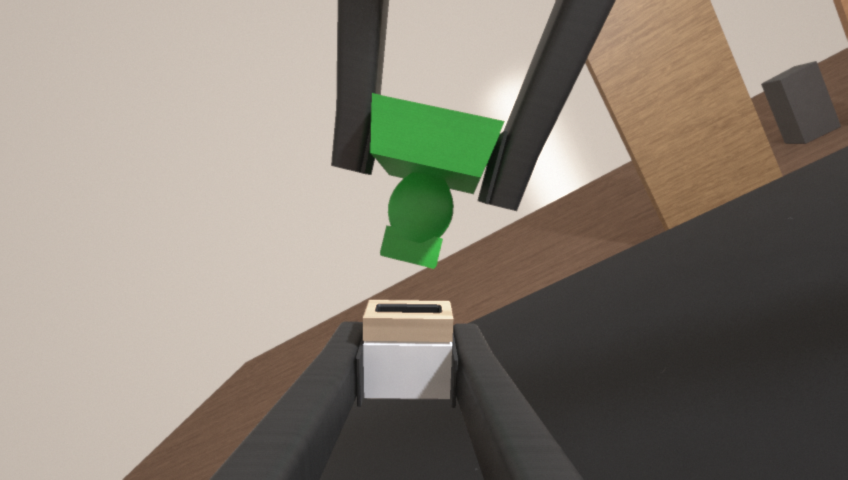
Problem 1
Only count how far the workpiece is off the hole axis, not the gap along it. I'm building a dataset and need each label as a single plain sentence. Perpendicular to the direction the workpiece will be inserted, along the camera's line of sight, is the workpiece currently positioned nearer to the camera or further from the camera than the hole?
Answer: It is positioned further from the camera.
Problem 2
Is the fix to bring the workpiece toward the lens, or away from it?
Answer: Toward the lens, 6.5 mm.
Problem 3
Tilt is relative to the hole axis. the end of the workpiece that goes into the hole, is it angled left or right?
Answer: left
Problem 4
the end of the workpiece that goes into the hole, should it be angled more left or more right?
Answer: right
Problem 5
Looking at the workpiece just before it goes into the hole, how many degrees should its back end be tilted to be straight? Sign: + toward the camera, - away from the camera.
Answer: +14°
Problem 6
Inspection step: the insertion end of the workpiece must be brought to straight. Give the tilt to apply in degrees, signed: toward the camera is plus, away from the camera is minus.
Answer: -14°
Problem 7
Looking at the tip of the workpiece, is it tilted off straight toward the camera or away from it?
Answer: Toward
